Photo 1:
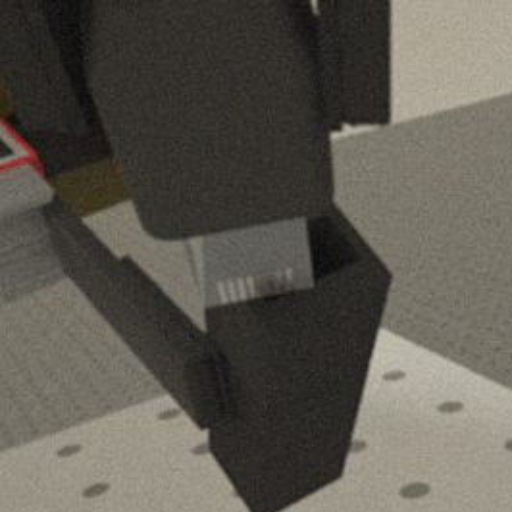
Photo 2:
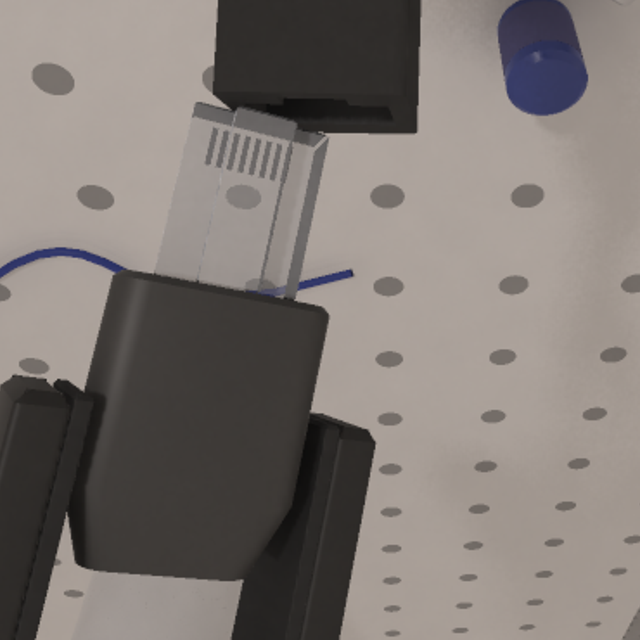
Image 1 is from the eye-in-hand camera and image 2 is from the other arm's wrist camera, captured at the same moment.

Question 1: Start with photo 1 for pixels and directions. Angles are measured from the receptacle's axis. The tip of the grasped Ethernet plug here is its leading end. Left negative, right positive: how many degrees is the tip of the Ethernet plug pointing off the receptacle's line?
9°

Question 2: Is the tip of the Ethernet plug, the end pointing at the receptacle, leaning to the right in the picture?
Yes

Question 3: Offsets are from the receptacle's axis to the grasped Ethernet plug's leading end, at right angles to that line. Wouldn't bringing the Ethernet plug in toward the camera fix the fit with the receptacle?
No

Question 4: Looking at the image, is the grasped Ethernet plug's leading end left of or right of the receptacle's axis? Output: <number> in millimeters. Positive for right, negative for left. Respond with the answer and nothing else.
-4.5

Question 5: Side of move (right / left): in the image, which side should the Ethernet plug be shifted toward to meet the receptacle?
Right

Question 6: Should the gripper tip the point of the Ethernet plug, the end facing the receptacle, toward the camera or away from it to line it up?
Toward the camera

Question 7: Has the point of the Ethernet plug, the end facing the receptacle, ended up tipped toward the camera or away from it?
Away from it

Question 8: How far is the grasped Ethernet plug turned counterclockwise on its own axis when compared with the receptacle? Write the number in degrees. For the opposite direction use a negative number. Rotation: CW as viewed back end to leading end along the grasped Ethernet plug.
-22

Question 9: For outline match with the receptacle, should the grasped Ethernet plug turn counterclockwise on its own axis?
yes

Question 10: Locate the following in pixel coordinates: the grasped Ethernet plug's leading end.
[253, 273]

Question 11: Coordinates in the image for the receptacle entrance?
[298, 257]

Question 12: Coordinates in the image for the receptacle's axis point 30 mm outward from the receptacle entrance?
[323, 18]

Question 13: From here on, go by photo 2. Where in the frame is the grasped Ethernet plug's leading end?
[259, 125]

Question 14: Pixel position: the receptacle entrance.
[323, 115]

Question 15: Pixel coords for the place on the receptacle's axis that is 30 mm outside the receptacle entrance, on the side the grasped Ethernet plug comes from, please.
[309, 459]

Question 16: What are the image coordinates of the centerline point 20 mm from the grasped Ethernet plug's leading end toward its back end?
[209, 347]

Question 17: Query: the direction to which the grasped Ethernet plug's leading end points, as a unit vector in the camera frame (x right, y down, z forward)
[0.17, -0.97, 0.18]

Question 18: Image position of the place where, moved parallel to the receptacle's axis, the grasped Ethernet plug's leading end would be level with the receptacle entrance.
[260, 114]

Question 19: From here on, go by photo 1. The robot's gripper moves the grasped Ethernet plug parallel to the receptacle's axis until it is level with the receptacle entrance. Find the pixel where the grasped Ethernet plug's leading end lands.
[253, 279]

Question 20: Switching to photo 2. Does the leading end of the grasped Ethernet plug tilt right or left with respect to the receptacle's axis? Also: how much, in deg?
9° right

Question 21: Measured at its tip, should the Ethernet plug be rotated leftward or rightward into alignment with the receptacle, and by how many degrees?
Leftward, 9°
